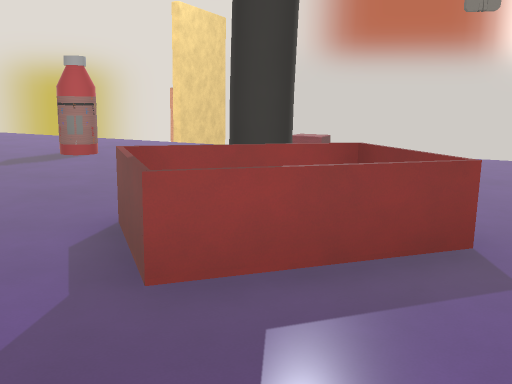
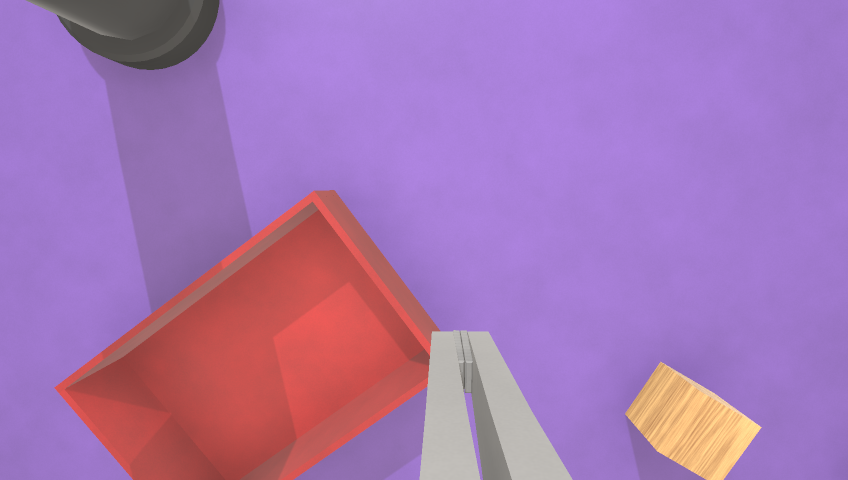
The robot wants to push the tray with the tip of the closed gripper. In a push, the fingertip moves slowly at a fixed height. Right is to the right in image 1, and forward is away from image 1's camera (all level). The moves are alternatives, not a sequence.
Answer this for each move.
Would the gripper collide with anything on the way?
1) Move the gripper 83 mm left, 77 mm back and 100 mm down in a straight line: Yes
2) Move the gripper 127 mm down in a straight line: No
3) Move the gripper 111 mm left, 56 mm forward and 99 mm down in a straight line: Yes
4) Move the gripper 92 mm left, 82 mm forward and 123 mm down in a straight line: Yes
